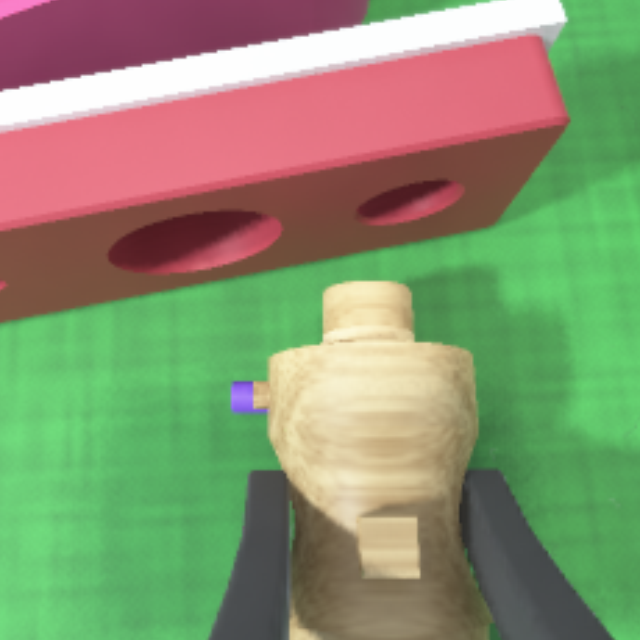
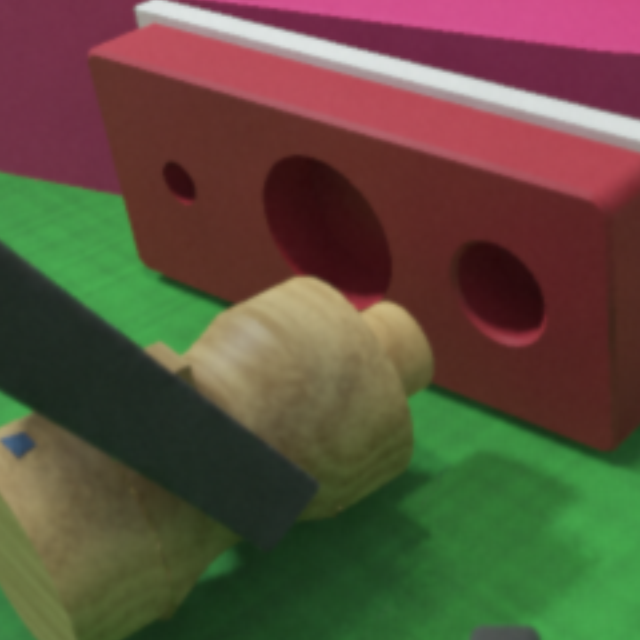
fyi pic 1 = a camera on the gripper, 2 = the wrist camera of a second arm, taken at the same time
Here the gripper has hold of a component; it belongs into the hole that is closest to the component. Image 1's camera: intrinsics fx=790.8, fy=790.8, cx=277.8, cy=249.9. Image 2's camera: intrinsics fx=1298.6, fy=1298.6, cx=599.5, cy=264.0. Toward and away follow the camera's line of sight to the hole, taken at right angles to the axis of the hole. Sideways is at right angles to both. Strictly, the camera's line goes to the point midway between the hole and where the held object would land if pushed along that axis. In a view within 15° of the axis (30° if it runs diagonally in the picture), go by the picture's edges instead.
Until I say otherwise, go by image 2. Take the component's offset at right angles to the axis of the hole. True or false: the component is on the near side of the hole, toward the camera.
False
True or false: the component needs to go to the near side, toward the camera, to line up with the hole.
True
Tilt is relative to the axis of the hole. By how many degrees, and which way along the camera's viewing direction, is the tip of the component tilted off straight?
7° toward the camera
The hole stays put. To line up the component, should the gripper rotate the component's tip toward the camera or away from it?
Rotate the tip 7° away from the camera.
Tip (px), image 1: (366, 291)
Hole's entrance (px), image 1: (408, 203)
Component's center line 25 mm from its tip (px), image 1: (372, 443)
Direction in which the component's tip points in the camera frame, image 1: [0.00, -0.95, 0.30]
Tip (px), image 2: (404, 344)
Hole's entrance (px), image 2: (497, 293)
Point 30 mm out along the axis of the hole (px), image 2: (368, 396)
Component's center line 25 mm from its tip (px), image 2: (267, 420)
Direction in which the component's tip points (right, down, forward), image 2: [0.69, -0.40, 0.60]
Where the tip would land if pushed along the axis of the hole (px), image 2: (452, 307)
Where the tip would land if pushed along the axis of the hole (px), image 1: (350, 225)
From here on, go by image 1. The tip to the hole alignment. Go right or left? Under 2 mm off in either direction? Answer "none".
Right
